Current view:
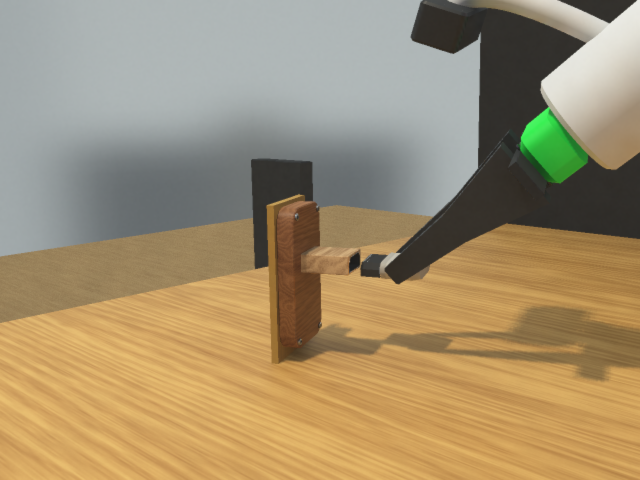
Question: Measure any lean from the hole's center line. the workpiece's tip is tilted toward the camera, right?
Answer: no
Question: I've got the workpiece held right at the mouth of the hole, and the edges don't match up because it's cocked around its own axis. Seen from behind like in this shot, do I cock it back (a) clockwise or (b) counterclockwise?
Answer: a
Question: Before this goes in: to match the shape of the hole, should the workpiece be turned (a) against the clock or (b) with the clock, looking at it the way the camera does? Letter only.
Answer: b
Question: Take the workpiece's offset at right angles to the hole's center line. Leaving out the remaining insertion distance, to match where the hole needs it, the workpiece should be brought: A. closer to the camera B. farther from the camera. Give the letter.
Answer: A
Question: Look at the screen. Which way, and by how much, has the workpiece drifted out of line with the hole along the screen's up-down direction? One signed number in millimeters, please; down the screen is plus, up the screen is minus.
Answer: +1.0 mm
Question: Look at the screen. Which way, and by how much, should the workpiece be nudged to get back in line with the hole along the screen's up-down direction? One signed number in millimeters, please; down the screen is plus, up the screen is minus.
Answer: -1.0 mm
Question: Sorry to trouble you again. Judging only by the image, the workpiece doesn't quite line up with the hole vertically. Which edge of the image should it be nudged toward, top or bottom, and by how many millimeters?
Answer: Top, 1.0 mm
